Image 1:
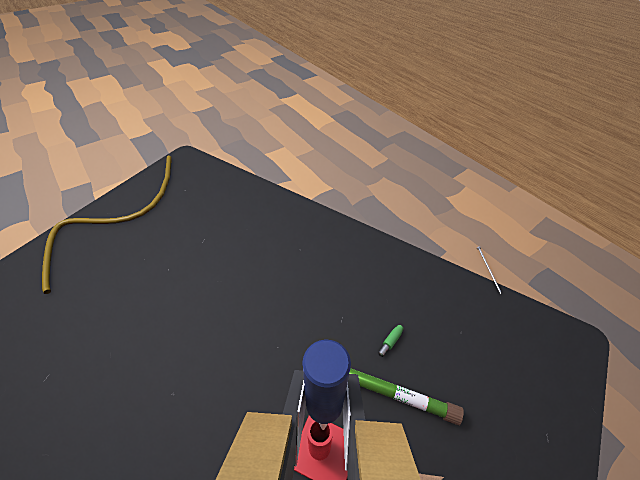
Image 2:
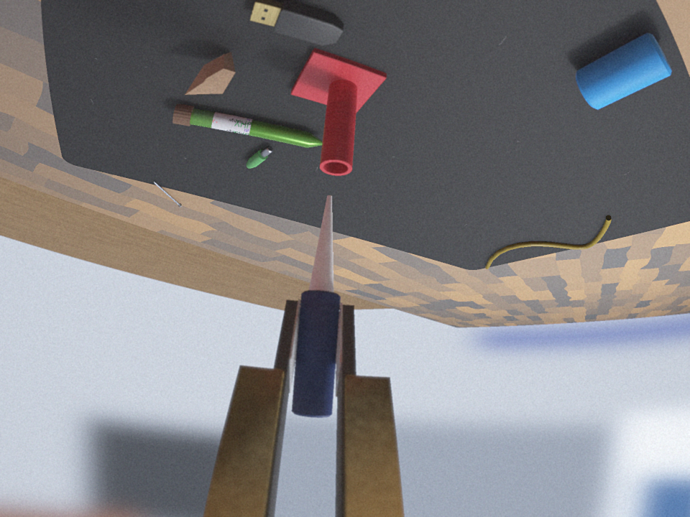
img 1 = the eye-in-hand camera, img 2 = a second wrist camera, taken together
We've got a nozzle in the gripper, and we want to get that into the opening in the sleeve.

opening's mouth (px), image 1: (320, 431)
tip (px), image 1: (323, 427)
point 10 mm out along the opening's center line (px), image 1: (320, 427)
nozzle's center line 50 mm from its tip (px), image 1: (324, 402)
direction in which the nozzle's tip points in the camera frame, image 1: [-0.01, 0.65, 0.76]
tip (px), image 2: (329, 196)
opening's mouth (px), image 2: (335, 168)
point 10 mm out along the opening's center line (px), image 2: (334, 185)
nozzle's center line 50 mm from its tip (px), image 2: (320, 300)
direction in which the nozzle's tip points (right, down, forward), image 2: [0.07, -0.97, 0.25]
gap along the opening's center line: 16.4 mm
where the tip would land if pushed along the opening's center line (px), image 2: (332, 166)
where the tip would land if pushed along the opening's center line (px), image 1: (322, 434)
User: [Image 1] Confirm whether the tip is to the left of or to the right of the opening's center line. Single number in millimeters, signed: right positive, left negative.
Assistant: +1.7
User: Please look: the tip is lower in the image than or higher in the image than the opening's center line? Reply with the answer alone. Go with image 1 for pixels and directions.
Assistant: lower
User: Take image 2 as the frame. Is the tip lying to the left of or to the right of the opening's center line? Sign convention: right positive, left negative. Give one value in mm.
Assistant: -1.8
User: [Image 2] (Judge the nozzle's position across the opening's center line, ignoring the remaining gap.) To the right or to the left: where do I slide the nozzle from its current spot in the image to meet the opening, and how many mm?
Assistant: To the right, 1.8 mm
